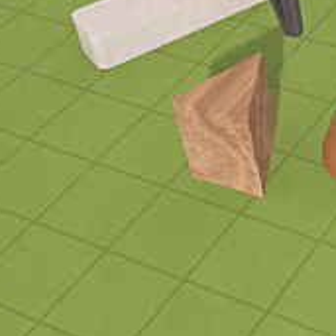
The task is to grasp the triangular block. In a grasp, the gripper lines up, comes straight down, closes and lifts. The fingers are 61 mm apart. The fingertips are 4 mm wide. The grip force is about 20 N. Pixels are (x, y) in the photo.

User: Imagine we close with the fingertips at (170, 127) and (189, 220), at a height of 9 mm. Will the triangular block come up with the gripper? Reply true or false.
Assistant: false
